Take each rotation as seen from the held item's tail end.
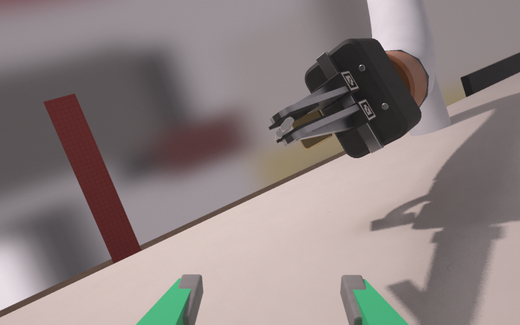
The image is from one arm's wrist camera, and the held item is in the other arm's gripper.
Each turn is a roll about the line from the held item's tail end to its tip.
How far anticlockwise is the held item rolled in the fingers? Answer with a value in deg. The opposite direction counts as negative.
-21.2

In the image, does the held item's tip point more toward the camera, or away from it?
Toward

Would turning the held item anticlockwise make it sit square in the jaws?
Yes
